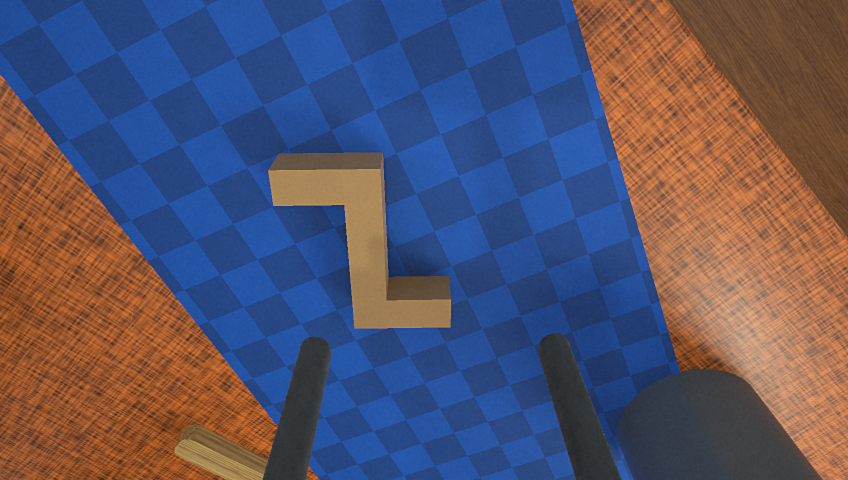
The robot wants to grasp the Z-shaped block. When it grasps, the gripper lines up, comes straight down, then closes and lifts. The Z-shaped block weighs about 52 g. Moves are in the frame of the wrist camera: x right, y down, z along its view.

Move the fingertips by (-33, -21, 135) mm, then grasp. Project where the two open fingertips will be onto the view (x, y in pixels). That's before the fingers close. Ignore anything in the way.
(310, 251) and (414, 249)

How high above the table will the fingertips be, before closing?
14 mm

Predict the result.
It's held firmly, and lifts cleanly.
